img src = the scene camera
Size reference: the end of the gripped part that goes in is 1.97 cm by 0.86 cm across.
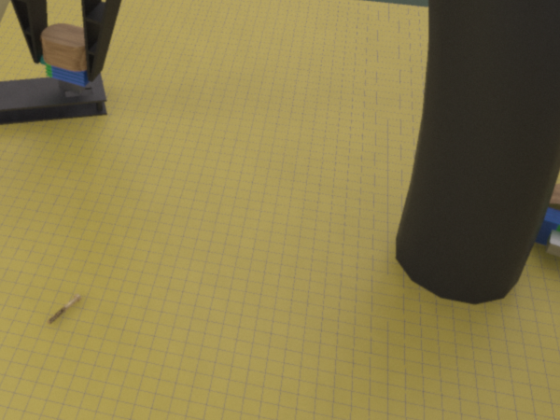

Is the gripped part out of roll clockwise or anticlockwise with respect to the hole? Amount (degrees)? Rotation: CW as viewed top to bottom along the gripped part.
clockwise, 35°

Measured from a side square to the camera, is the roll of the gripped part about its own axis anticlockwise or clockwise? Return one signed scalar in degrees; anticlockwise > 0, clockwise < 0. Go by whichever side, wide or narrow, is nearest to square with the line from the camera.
-33

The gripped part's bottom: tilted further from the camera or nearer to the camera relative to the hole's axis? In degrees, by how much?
0°
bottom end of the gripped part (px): (72, 88)
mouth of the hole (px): (78, 92)
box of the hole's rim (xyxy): [64, 87, 93, 97]
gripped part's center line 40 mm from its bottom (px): (69, 45)
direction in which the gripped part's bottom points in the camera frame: [0.02, 0.77, 0.64]
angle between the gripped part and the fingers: 6°
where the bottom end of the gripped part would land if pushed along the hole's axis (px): (72, 90)
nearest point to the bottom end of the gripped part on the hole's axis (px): (78, 90)
